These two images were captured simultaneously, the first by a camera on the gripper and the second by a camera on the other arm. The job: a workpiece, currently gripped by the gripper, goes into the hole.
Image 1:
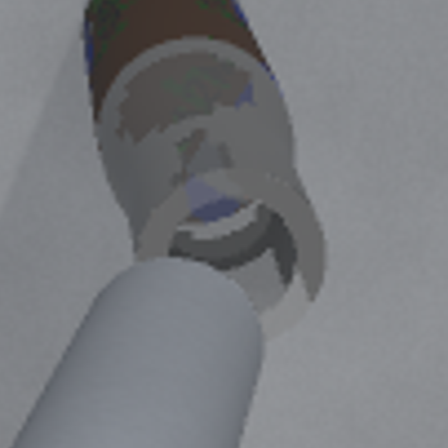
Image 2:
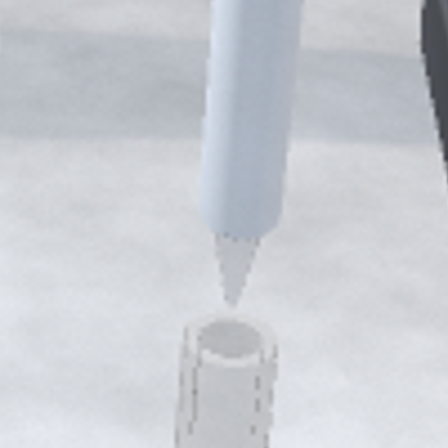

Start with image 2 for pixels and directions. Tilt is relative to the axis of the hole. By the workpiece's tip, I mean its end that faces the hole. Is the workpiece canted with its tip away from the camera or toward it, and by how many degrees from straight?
Tip away from the camera, 10.8°

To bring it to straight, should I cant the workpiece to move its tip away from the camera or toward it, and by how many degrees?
Tip toward the camera, 10.8°

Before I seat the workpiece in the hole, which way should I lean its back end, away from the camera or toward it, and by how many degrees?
Away from the camera, by 10.8 degrees.

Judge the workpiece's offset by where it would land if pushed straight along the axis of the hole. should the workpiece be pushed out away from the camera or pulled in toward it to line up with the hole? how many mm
pushed out away from the camera, 3.6 mm

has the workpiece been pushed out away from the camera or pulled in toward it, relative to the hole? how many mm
pulled in toward the camera, 3.6 mm

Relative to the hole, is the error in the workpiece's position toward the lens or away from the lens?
Toward the lens
